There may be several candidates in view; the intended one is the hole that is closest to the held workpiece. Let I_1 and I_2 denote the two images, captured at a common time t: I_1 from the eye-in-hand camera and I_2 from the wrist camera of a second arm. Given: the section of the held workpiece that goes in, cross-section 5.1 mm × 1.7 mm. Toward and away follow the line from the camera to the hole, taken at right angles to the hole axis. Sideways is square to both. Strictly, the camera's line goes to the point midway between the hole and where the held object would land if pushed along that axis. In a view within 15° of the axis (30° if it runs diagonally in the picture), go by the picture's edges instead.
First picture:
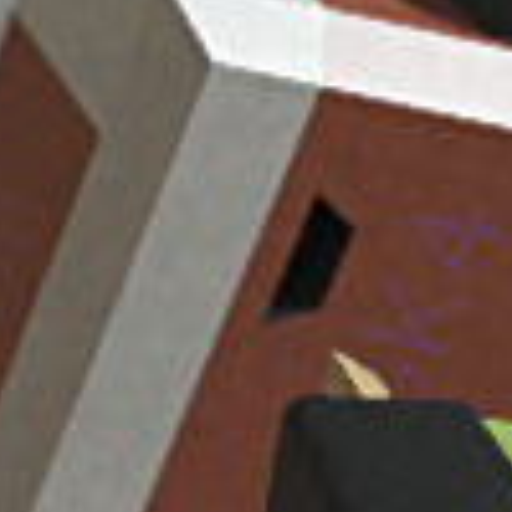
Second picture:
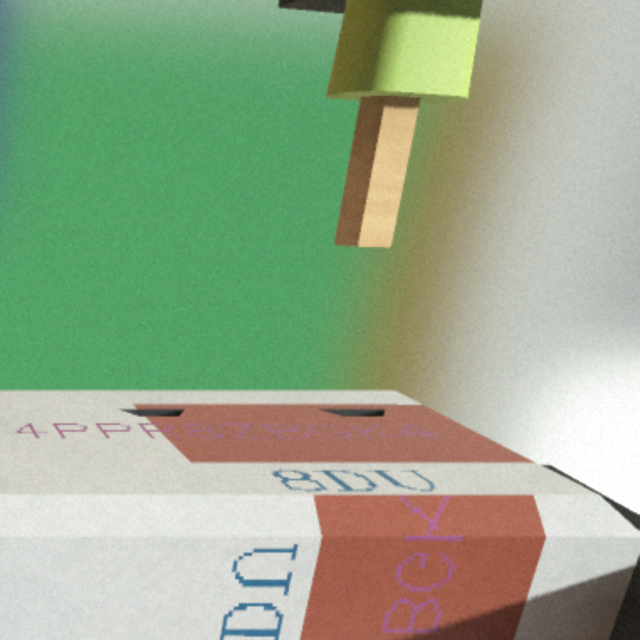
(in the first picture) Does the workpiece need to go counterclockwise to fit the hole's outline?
No
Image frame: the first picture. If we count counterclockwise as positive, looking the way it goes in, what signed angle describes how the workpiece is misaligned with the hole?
12.0°
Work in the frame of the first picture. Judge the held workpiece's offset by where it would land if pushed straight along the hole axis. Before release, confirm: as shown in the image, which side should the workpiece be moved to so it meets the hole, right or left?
Right
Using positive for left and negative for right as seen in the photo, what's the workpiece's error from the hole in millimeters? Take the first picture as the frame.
+2 mm
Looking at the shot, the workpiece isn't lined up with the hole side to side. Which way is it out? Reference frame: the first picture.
Left
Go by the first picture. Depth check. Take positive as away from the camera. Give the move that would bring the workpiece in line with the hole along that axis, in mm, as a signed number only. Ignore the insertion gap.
+3
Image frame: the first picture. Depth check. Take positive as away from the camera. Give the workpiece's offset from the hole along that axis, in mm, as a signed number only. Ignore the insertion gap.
-3
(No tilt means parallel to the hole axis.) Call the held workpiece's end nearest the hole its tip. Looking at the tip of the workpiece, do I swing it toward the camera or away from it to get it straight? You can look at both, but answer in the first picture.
Toward
